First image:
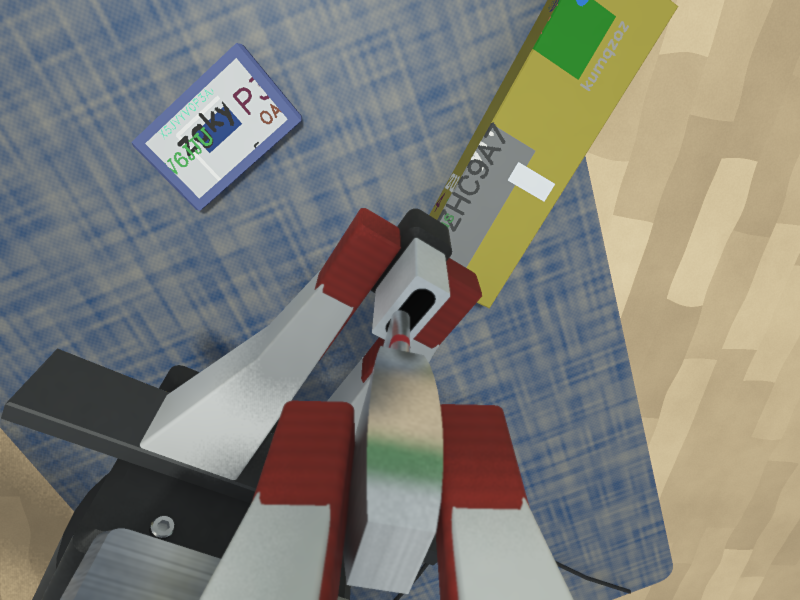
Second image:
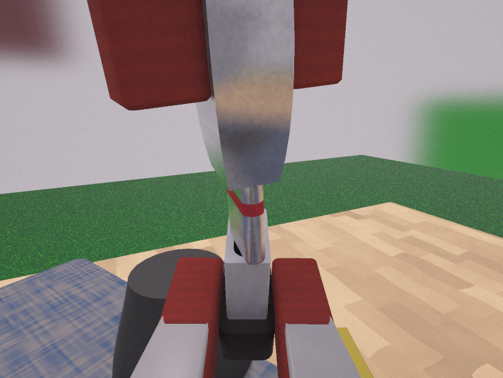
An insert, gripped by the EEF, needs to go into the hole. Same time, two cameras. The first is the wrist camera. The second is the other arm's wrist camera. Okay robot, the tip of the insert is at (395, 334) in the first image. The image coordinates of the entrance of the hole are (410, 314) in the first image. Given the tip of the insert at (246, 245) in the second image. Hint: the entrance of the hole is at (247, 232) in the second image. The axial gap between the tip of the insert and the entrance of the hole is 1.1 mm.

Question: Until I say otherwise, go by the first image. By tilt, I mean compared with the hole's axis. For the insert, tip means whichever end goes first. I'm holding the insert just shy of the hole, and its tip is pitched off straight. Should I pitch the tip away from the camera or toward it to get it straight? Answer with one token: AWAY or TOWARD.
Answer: TOWARD
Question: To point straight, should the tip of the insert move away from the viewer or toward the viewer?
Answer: toward
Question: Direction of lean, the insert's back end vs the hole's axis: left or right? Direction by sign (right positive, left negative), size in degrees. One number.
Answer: 0
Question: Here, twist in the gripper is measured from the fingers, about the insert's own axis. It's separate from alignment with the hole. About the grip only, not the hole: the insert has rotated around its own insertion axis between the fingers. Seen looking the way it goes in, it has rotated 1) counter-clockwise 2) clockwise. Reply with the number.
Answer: 2
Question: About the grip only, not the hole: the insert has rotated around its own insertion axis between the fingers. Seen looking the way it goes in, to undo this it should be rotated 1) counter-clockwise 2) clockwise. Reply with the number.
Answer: 1
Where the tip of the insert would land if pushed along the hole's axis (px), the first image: (395, 330)
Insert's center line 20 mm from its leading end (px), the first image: (393, 412)
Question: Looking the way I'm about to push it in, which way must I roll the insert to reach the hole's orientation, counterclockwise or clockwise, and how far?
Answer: Clockwise, 19°.
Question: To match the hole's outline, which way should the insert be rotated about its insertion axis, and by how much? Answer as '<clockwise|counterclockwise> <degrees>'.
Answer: clockwise 19
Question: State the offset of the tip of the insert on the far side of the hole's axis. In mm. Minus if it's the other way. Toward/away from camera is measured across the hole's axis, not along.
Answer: 4
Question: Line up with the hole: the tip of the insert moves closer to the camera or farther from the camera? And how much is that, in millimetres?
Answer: 4 mm closer
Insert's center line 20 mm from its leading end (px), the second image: (238, 116)
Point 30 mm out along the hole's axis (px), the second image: (249, 36)
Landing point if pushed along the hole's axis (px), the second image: (246, 250)
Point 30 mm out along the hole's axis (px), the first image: (411, 461)
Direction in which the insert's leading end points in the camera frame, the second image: [0.04, 0.90, 0.42]
